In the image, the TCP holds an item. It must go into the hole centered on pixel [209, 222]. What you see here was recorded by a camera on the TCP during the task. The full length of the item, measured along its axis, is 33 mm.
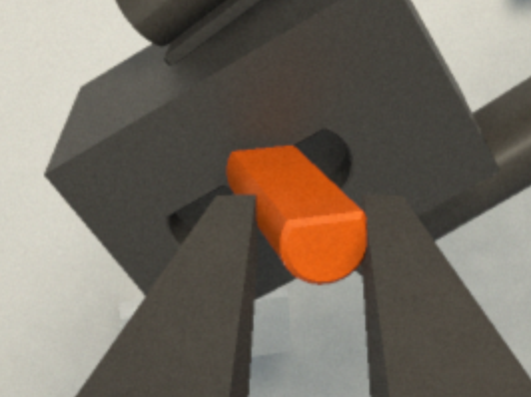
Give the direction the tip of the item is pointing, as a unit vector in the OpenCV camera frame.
[-0.28, -0.30, 0.91]

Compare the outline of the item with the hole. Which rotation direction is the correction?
Counterclockwise

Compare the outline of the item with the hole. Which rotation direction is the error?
Clockwise

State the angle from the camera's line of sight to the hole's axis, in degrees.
30 degrees

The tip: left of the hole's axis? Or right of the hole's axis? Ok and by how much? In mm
Right, 7.7 mm

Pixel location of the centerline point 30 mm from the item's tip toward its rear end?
(320, 234)

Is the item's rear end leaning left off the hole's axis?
No

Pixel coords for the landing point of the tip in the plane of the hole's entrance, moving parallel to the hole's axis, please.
(262, 162)

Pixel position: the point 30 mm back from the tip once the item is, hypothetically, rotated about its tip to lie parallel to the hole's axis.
(264, 280)

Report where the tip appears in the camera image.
(262, 167)

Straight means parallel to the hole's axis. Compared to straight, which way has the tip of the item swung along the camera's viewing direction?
Away from the camera

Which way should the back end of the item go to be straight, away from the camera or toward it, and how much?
Away from the camera, 12 degrees.

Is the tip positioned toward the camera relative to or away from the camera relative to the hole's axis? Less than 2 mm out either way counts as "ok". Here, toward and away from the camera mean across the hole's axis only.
Toward

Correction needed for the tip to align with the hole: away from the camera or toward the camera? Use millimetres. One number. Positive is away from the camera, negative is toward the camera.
10.6
